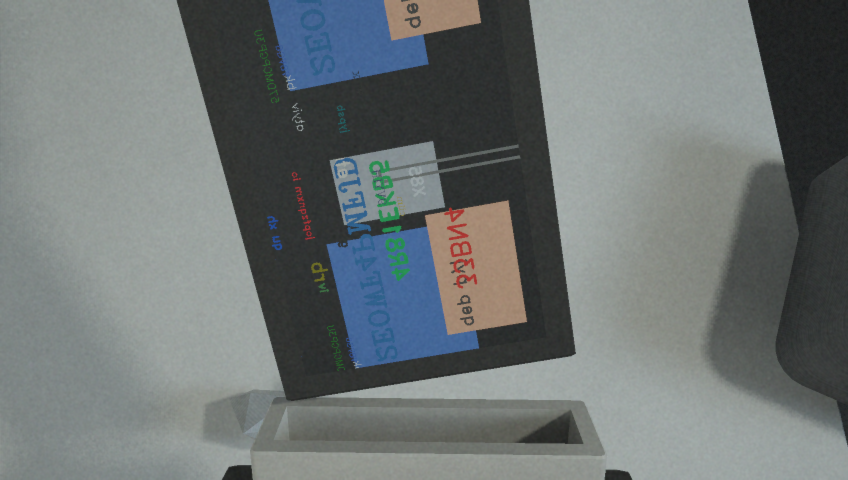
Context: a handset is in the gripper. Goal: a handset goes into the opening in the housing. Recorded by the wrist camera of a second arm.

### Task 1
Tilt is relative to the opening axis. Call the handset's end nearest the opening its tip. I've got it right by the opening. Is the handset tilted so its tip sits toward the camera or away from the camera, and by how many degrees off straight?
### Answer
Tip toward the camera, 3°
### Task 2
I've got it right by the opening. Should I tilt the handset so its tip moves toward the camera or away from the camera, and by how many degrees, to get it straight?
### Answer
Tip away from the camera, 3°
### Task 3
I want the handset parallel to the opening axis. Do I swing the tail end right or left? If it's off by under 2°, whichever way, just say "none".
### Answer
right
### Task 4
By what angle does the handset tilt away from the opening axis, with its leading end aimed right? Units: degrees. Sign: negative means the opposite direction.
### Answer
11
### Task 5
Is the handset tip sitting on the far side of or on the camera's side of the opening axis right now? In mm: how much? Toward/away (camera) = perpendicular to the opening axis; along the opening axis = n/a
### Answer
7.1 mm to the far side
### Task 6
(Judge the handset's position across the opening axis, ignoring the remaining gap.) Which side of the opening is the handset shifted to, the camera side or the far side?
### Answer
The far side, 7.1 mm.
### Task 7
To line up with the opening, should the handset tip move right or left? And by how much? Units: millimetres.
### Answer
0.2 mm left
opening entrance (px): (428, 424)
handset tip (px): (429, 368)
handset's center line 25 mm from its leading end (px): (405, 246)
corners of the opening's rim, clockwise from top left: (286, 406), (570, 409), (583, 443), (273, 440)
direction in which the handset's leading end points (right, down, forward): [0.18, 0.95, 0.26]
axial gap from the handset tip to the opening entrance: 7.5 mm
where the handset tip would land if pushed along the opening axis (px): (429, 402)
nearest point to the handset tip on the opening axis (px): (428, 389)
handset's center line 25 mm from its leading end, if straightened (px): (431, 247)
